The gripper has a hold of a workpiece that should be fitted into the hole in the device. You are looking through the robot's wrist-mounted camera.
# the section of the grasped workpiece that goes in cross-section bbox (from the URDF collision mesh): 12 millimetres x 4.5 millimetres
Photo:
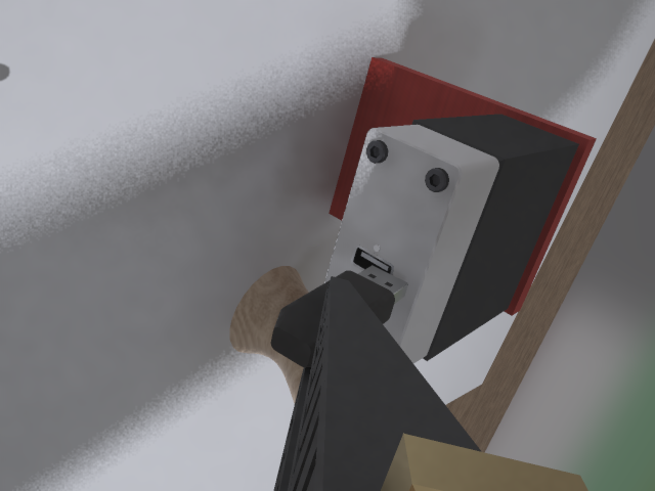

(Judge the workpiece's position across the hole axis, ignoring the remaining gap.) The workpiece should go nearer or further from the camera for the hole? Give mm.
Further, 5 mm.
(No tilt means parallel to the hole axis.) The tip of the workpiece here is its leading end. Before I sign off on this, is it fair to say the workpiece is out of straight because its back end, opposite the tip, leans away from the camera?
No
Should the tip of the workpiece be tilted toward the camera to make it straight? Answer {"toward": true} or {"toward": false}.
{"toward": true}
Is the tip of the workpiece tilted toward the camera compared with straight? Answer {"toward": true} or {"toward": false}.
{"toward": false}
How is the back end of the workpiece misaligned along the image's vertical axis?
Tilted down
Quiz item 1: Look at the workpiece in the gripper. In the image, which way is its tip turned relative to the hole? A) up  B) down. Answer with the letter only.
A
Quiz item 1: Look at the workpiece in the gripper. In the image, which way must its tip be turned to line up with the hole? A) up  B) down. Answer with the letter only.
B
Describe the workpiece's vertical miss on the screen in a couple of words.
Too far down
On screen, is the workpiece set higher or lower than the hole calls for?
lower
